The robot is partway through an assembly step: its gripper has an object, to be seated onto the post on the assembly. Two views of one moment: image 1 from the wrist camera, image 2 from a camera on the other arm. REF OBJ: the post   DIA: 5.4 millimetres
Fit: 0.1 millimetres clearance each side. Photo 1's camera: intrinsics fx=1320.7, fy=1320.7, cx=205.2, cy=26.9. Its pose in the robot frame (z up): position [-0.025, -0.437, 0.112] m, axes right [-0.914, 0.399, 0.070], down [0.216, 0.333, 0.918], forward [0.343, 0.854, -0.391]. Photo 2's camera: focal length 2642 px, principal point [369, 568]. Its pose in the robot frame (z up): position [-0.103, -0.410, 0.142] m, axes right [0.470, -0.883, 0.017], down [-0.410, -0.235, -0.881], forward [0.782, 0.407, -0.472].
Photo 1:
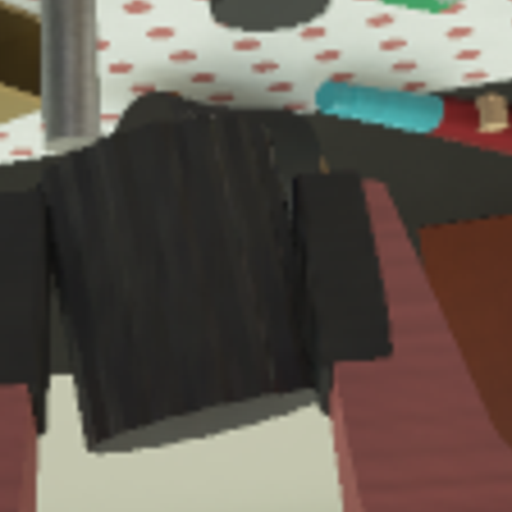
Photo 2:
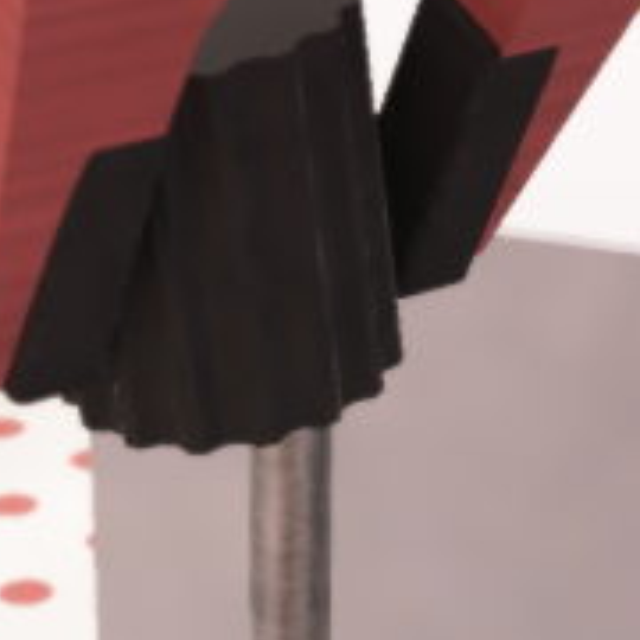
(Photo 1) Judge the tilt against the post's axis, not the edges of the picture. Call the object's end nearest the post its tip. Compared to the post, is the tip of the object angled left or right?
Left.
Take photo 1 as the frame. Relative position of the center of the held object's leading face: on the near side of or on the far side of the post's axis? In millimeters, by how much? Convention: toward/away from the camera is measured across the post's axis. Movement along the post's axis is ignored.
4.3 mm to the near side
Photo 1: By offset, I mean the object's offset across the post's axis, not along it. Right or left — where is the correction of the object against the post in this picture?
Left
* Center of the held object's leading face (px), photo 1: [154, 160]
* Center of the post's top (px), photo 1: [72, 146]
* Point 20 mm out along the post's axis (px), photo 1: [79, 370]
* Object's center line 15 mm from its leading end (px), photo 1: [191, 329]
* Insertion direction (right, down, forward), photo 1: [-0.07, -0.92, 0.39]
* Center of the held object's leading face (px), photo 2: [231, 363]
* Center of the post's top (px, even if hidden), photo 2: [291, 360]
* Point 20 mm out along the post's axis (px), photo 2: [292, 51]
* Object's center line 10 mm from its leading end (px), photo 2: [208, 213]
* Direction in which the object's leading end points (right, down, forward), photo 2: [0.11, 0.83, 0.55]
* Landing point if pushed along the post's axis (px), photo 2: [231, 410]
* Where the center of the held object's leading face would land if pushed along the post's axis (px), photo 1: [152, 127]
